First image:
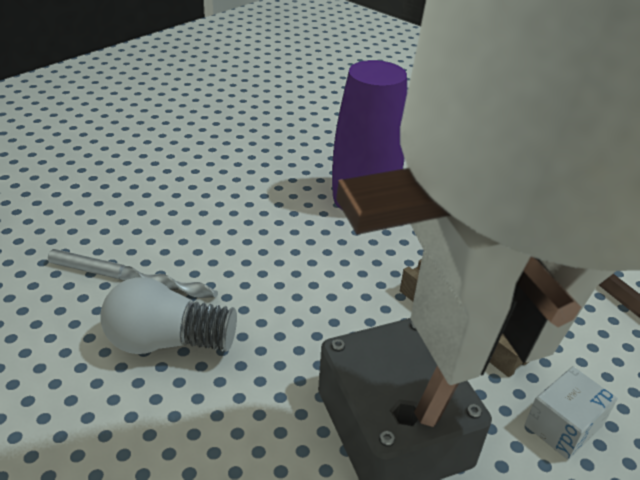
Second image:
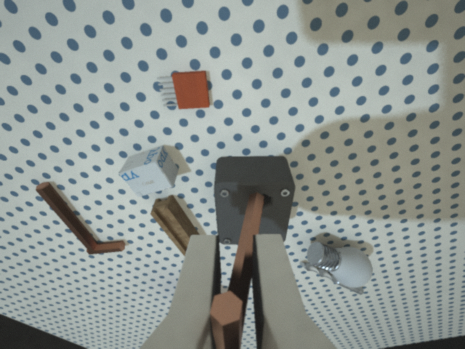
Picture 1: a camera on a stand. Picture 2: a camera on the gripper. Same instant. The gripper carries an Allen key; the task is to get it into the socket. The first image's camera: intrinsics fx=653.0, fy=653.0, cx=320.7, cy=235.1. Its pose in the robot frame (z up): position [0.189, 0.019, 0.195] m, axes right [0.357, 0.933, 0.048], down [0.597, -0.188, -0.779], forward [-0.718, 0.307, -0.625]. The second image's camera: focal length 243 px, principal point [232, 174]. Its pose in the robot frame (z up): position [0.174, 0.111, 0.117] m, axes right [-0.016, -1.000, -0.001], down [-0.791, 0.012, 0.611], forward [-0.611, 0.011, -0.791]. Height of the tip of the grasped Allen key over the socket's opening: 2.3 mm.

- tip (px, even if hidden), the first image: [426, 417]
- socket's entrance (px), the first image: [407, 412]
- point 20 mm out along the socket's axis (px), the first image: [415, 371]
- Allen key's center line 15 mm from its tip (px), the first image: [443, 384]
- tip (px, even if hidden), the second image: [256, 197]
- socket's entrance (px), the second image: [263, 201]
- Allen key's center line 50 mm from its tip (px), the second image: [238, 294]
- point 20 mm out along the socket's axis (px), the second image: [267, 231]
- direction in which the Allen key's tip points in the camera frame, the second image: [0.21, -0.59, 0.78]
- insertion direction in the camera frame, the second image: [0.00, -0.61, 0.79]
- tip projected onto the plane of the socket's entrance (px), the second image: [256, 194]
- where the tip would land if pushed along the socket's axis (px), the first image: [425, 421]

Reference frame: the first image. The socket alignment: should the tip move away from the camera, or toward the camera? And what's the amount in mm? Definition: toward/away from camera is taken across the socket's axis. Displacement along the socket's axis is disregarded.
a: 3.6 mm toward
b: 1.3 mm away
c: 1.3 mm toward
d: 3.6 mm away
b

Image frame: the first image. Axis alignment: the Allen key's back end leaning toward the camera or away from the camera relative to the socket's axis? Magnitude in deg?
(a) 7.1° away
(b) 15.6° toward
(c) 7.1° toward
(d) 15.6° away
a

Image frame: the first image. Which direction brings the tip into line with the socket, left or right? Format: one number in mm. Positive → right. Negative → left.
-6.0

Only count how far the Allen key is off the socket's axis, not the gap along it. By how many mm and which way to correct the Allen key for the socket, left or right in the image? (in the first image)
6.0 mm left

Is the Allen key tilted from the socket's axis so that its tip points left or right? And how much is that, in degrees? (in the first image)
left, 9.6°

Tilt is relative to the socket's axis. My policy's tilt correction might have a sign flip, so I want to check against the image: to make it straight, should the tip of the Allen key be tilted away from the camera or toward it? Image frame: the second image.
The tip should be tilted toward the camera.
